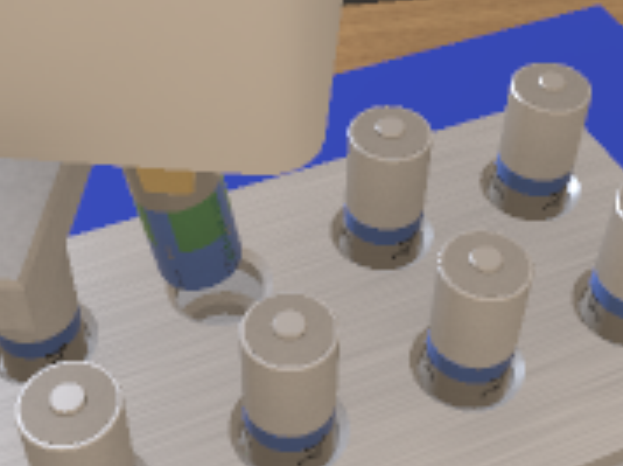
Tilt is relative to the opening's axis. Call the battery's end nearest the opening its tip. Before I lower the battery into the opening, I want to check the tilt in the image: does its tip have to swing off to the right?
No

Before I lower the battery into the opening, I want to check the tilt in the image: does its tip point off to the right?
Yes

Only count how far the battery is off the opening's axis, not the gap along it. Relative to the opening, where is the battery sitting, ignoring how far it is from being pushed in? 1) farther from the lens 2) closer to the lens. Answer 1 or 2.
2

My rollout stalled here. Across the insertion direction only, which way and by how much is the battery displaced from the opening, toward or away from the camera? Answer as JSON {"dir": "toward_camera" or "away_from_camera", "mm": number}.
{"dir": "toward_camera", "mm": 4.4}

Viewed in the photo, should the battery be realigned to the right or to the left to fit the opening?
Right
